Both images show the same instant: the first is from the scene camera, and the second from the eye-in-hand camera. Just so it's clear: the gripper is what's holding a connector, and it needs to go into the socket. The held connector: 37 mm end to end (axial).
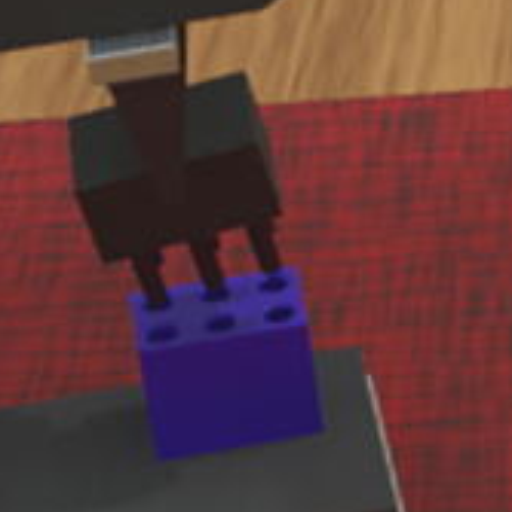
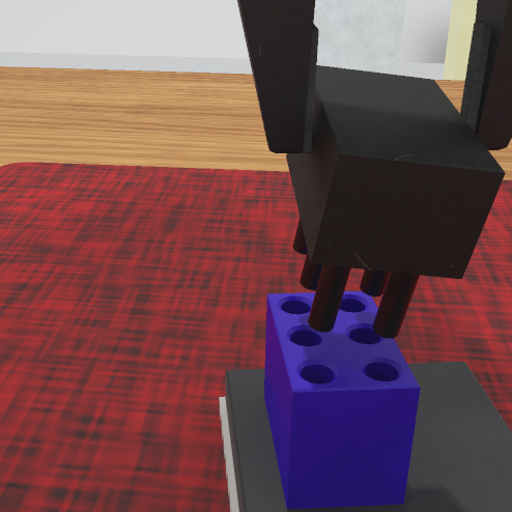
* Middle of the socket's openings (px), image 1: [217, 307]
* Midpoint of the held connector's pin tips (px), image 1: [212, 264]
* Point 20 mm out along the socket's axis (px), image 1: [204, 226]
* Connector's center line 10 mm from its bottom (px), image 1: [198, 229]
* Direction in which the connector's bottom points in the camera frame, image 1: [0.16, 0.75, 0.64]
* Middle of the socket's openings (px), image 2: [335, 334]
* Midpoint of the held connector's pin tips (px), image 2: [341, 286]
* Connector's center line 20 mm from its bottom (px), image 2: [367, 198]
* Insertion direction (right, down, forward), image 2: [0.01, 0.91, 0.41]
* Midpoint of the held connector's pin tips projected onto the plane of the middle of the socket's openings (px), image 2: [337, 333]
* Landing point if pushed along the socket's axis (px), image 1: [219, 308]

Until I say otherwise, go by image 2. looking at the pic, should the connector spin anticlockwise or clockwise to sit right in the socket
anticlockwise

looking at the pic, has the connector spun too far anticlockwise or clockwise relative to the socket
clockwise

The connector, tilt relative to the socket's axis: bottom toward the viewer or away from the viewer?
Away

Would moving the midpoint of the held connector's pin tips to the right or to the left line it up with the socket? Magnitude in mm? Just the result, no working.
0 mm

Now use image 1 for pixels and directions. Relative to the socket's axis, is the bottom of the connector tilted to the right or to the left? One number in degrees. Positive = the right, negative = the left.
8.7

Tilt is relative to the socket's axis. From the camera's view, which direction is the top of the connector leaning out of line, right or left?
Left
